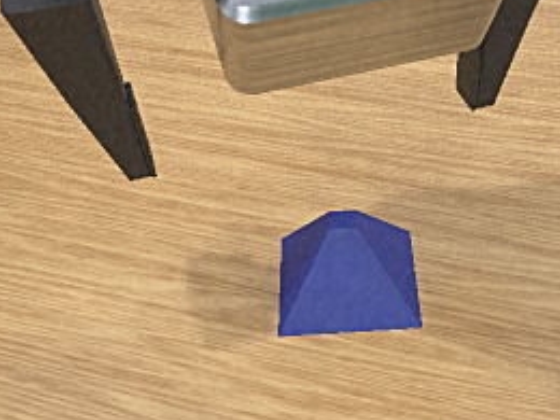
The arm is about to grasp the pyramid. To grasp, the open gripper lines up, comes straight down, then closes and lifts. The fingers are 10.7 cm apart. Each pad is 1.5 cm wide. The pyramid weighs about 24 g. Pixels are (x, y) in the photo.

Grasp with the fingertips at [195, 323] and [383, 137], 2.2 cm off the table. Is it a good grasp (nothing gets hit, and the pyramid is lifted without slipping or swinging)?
No.
